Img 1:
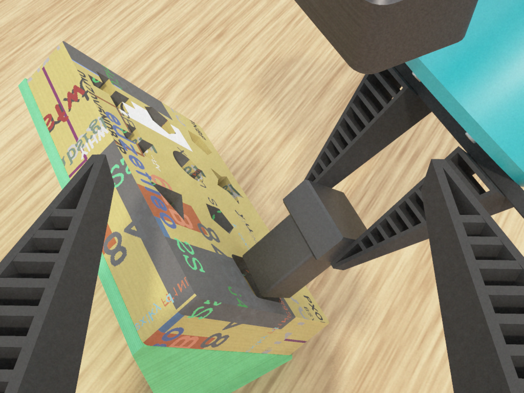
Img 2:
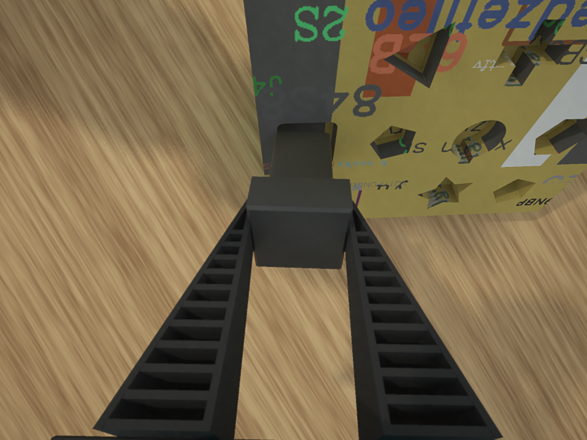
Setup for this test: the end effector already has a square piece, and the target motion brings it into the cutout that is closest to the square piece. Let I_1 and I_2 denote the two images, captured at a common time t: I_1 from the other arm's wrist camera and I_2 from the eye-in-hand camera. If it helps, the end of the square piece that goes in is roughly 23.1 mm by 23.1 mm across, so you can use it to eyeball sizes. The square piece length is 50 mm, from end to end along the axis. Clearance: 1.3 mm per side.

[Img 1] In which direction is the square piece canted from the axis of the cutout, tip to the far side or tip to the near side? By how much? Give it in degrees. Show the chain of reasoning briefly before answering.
If it were straight, the square piece would be seen about 72° from end-on
It's seen about 62° from end-on
Its back end leans 72 - 62 = 10° to the near side, so its tip points to the far side
Answer: far side, 10°

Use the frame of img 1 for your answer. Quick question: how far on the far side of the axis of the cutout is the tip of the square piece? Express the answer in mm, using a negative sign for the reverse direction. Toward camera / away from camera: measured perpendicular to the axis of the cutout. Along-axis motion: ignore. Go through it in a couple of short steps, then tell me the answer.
Img 1: tip at [265, 277], cutout at [256, 278]
Img 2: tip at [302, 154], cutout at [306, 146]
Let g be the gap along the axis, d the offset away from img 1's camera, and s the offset downward in img 1
s ≈ 2.3 mm
In img 1 it looks 3.7 mm out along the axis: 0.95 g + 0.32 d = 3.7
In img 2 it looks 3.4 mm out along the axis: 0.69 g + 0.68 d + 0.24 s = 3.4
Solving: g = 3.8 mm, d = 0.4 mm
Answer: +0.4

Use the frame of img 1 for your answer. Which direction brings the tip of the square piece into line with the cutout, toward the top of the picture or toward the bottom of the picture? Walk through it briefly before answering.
Tip at [265, 277], cutout at [256, 278]
Gap along the axis ≈ 3.9 mm
Pushed straight in, it lands at [259, 282]
Its miss has a component of 4.9 px toward the bottom of the picture
Scale that way ≈ 2.13 px/mm
Offset = 4.9 / 2.13 = 2.3 mm
Answer: up

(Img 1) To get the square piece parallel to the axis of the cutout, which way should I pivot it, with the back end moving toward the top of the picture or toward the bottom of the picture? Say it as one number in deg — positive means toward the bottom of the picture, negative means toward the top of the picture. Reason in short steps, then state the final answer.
Tip at [265, 277]
30 mm back along its center line: [311, 239]
If it were straight, that would be at [313, 236]
The difference has a component of 1.0 px toward the bottom of the picture
At about 2.22 px/mm, that's 1.0 / 2.22 = 0.5 mm
Its back end leans asin(0.5 / 30) = 1° that way, so its tip points toward the top of the picture
Answer: -1
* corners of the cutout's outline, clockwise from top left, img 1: [229, 253], [257, 262], [282, 303], [255, 297]
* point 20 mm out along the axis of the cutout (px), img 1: [287, 251]
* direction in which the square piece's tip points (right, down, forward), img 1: [-0.68, 0.62, 0.39]
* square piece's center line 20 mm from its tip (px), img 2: [301, 184]
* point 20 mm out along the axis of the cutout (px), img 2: [309, 180]
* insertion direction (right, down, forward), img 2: [-0.05, -0.84, 0.55]
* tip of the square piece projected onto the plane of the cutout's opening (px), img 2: [302, 148]

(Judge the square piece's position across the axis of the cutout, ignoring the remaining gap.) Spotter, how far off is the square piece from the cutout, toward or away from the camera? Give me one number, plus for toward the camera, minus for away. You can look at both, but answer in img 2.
-1.0 mm

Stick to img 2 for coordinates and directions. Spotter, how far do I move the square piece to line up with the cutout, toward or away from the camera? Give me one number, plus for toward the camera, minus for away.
+1.0 mm
